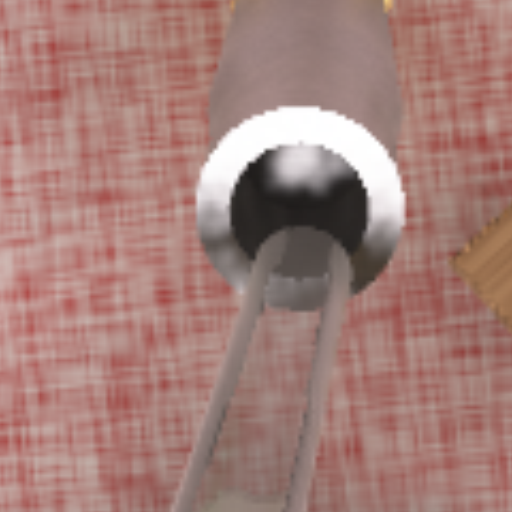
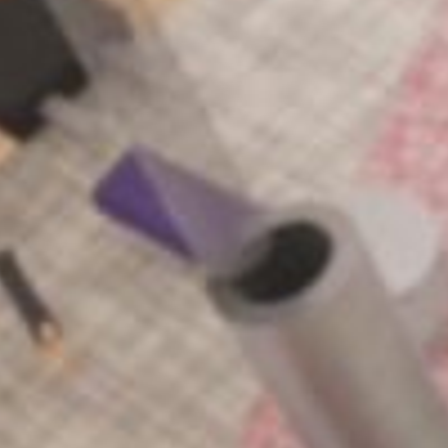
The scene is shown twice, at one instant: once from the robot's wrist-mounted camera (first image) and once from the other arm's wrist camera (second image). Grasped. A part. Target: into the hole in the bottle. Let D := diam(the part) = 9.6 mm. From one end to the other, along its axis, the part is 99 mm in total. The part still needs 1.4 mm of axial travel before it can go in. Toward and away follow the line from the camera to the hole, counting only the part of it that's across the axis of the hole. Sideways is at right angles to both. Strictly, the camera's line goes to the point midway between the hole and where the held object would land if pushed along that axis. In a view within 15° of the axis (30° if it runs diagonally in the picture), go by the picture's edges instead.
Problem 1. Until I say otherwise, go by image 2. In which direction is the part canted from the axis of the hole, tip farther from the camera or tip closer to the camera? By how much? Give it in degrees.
closer, 5 degrees

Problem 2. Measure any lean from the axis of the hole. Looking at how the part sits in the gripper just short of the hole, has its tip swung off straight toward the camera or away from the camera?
Its tip has swung 5° toward the camera.

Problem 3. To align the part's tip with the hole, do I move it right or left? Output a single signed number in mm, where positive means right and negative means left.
4

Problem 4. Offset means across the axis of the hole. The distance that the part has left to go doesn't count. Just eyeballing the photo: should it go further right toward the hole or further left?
It should go further right.

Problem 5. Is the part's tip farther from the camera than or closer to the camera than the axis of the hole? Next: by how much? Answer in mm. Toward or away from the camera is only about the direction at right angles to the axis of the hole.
farther, 4 mm

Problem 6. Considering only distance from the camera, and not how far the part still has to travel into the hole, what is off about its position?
It is too far from the camera
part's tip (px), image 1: [302, 273]
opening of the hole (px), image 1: [299, 210]
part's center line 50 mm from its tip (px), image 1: [249, 474]
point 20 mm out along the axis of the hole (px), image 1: [296, 261]
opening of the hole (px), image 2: [282, 261]
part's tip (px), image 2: [238, 250]
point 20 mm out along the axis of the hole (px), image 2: [216, 146]
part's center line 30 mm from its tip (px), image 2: [131, 60]
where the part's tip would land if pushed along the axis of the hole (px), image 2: [242, 257]
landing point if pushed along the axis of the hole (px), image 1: [302, 269]
